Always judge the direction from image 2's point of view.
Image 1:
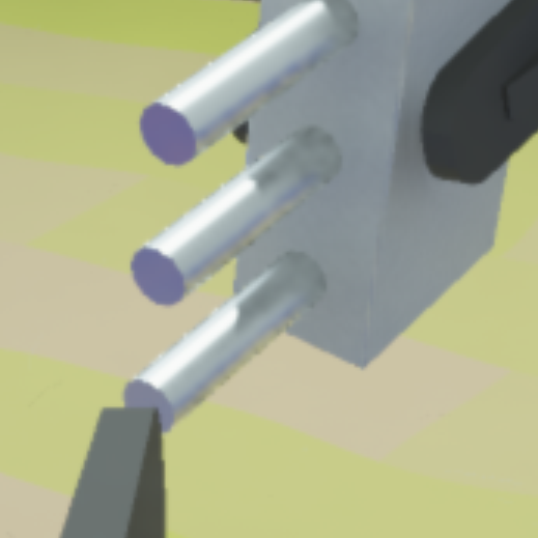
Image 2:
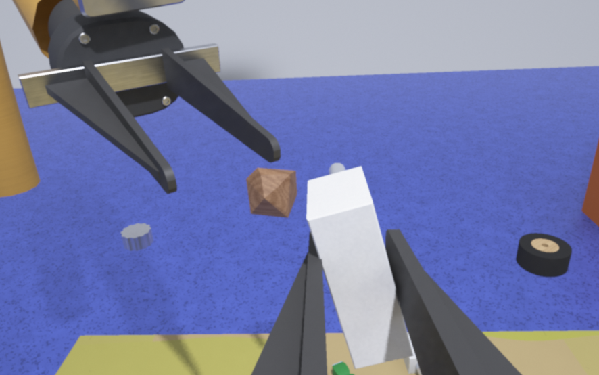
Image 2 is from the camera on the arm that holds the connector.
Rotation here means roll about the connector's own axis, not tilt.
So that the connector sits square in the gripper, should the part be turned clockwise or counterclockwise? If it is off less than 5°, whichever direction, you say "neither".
clockwise
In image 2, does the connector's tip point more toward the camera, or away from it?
away
